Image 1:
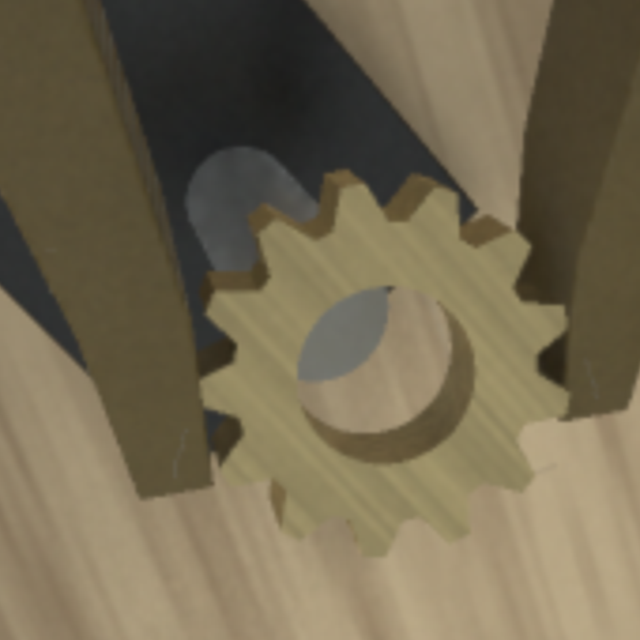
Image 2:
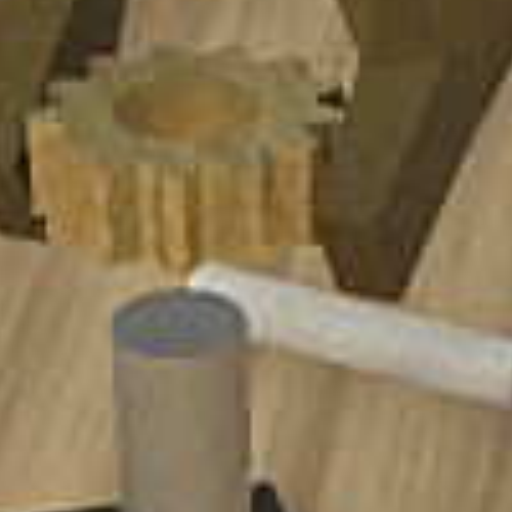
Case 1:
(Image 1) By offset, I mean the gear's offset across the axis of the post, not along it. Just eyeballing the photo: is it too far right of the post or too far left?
It's too far right.
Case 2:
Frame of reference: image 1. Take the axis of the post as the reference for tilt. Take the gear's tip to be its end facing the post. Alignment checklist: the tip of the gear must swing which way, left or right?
left
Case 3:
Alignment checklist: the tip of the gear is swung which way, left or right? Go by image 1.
right
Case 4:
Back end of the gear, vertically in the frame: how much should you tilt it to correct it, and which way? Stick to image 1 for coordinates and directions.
3°, down
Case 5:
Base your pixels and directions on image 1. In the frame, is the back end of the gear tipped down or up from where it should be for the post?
up
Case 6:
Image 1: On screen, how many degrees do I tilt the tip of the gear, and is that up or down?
3°, up
